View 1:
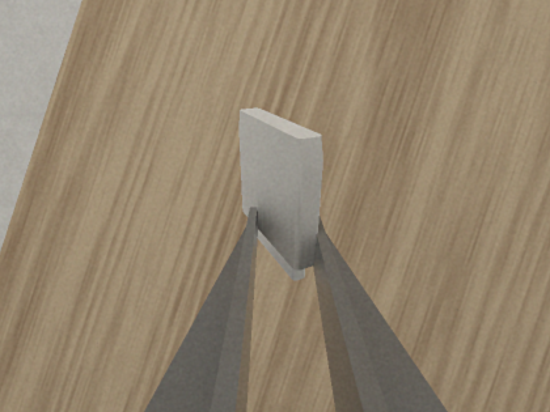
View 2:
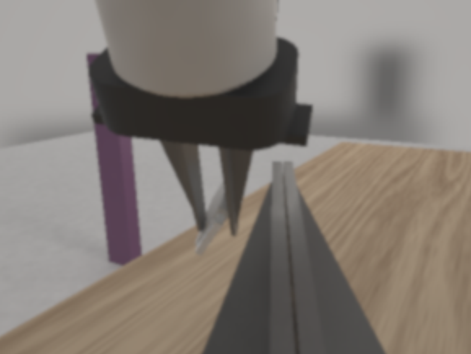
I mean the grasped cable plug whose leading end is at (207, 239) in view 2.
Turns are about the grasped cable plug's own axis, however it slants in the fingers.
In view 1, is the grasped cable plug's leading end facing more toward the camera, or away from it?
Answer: away

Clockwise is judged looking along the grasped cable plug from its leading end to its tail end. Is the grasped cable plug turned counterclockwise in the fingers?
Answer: no

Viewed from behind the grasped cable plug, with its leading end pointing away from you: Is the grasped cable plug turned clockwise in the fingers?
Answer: no

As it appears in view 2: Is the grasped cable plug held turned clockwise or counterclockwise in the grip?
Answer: clockwise

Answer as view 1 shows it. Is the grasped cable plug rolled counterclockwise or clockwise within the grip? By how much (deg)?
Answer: counterclockwise, 26.2 degrees
